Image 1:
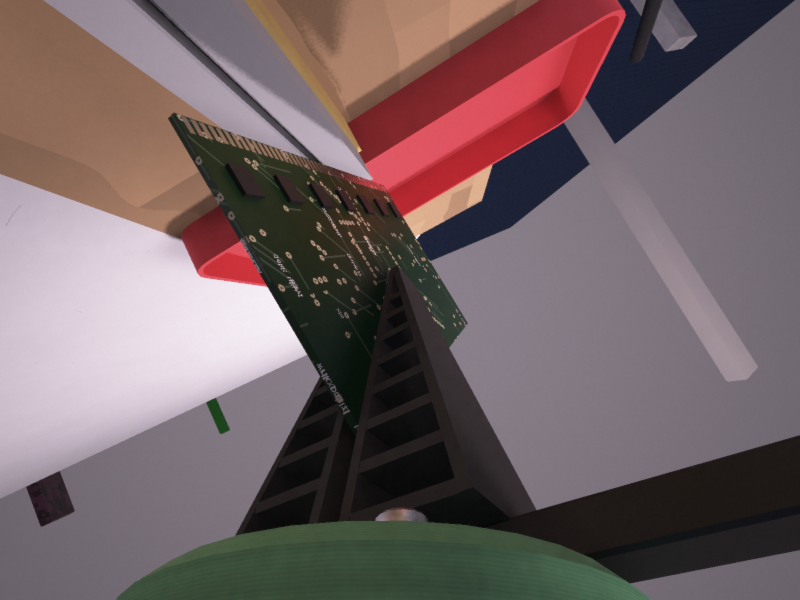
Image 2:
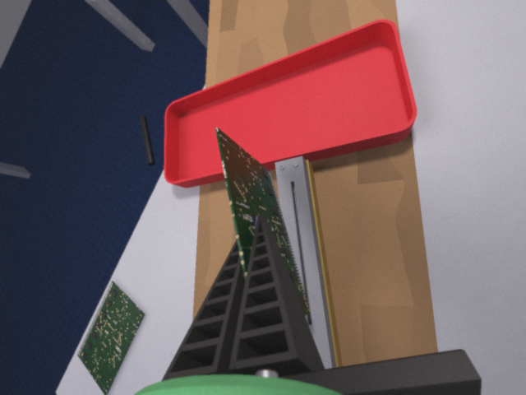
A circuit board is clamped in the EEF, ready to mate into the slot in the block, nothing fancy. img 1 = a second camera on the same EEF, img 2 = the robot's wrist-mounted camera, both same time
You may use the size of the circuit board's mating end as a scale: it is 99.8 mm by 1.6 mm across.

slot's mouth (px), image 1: (266, 116)
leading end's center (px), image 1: (319, 164)
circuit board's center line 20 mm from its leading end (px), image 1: (354, 223)
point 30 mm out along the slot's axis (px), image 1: (314, 211)
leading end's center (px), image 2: (286, 233)
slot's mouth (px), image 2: (300, 248)
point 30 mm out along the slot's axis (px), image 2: (288, 249)
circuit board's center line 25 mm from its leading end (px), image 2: (271, 228)
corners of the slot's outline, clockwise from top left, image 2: (291, 185), (293, 184), (311, 321), (308, 321)
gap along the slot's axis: 0.0139 m
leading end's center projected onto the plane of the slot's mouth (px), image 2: (292, 234)
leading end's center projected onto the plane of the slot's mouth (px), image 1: (298, 125)

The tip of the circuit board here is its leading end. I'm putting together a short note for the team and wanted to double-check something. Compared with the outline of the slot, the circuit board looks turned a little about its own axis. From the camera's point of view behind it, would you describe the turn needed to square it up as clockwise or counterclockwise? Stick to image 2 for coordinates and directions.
Clockwise

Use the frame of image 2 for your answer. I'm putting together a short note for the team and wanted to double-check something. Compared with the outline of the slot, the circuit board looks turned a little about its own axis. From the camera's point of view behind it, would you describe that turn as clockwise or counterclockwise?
Counterclockwise

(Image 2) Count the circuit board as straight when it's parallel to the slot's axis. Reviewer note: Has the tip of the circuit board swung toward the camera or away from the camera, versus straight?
The tip has swung 3° toward the camera.

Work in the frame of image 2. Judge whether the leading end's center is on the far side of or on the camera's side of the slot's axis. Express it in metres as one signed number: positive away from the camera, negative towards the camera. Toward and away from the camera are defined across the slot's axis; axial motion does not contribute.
0.0060

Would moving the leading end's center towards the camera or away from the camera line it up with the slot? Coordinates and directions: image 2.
towards

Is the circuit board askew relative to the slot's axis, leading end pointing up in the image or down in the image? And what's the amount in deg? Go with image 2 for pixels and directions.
5° down
